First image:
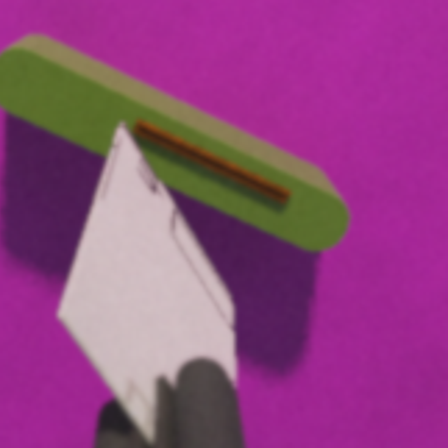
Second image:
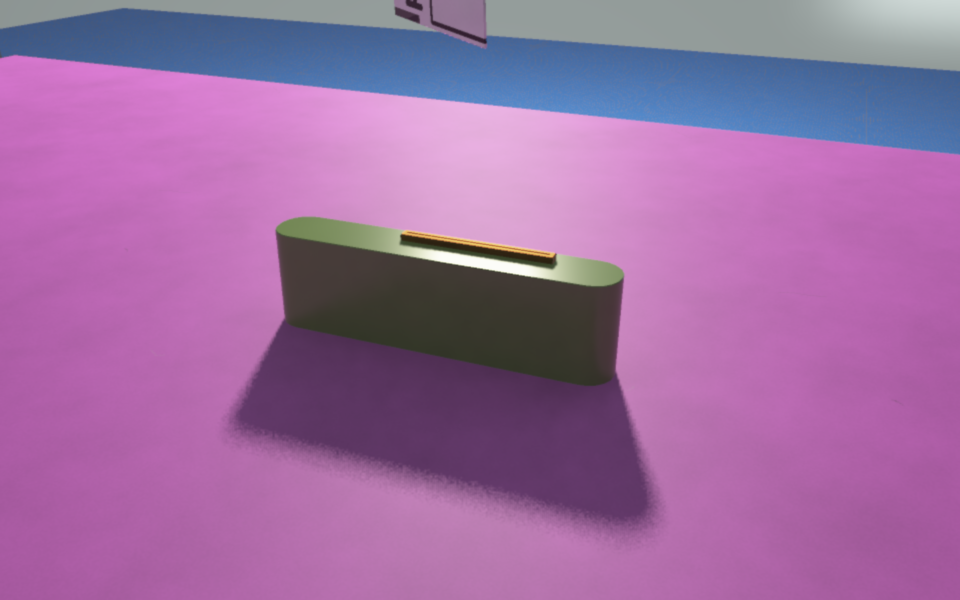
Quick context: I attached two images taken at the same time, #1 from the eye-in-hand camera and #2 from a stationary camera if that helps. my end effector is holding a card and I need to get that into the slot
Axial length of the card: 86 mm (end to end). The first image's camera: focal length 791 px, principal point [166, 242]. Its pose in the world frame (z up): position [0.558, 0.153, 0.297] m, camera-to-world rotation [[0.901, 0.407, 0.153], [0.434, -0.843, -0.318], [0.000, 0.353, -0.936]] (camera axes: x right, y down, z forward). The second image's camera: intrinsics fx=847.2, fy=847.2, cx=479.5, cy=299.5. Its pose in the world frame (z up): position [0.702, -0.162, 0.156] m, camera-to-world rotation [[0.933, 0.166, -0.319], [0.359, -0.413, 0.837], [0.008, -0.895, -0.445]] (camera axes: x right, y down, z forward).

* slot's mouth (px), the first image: [212, 163]
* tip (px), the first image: [178, 215]
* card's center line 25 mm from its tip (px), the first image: [174, 262]
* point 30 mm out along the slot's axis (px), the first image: [218, 189]
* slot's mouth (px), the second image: [476, 243]
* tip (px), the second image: [437, 30]
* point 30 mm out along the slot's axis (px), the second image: [477, 161]
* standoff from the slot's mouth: 72 mm
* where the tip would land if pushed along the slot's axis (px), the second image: [440, 237]
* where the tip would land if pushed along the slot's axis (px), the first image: [175, 146]
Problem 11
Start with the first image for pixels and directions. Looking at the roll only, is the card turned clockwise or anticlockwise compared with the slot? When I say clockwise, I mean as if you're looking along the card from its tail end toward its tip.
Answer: clockwise
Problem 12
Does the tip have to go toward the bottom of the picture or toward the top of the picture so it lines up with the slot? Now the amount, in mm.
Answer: down, 6 mm
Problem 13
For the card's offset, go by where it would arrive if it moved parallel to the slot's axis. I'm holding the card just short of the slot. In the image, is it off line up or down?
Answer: up
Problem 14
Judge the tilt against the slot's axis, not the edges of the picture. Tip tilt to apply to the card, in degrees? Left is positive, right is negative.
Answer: +2.7°
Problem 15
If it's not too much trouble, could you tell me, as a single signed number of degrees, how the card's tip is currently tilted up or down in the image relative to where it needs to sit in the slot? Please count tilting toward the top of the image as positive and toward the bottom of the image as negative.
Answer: +5.5°
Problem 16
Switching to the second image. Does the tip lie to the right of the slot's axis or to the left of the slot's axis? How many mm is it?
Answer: left, 13 mm
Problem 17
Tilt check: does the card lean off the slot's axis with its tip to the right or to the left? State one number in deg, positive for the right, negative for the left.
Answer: 2.3
